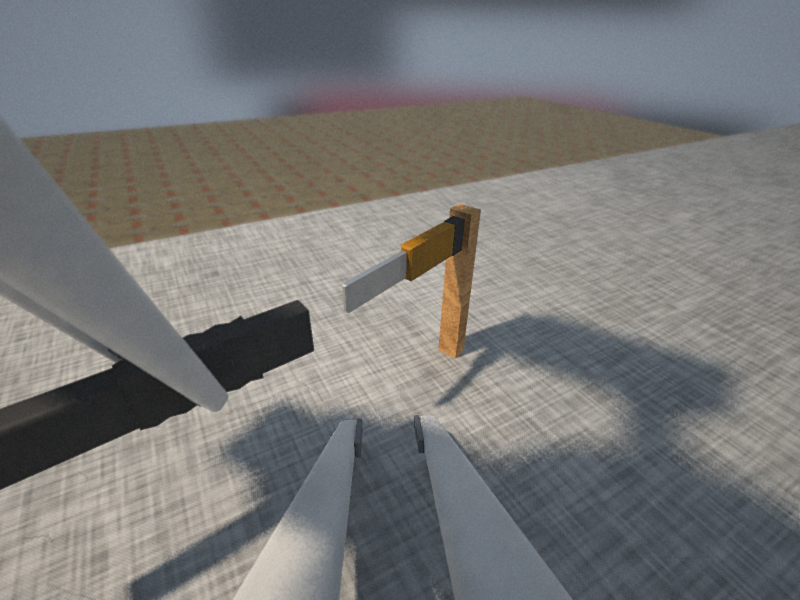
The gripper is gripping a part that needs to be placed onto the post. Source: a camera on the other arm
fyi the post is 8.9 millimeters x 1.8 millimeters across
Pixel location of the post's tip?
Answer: (344,299)
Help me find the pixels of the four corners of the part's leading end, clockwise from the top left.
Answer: (297,298), (309,309), (315,351), (304,339)
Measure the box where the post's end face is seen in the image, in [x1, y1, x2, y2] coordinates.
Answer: [342, 286, 346, 312]
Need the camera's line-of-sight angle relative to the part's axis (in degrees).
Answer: 72
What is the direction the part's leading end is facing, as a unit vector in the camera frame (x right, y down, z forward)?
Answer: [0.79, -0.33, 0.51]
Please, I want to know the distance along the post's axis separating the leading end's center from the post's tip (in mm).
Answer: 12
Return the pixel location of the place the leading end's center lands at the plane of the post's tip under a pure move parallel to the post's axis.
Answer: (341,304)
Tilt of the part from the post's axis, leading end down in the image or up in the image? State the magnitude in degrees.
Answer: 8 deg down
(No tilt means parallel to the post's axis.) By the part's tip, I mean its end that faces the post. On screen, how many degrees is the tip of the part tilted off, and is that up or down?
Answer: 8°, down
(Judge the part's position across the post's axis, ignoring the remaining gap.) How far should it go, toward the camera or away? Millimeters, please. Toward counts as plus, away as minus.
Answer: +2 mm
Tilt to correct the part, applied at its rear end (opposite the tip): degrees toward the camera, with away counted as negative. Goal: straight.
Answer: 10°
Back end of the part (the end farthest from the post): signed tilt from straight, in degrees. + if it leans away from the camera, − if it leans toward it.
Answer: 10°
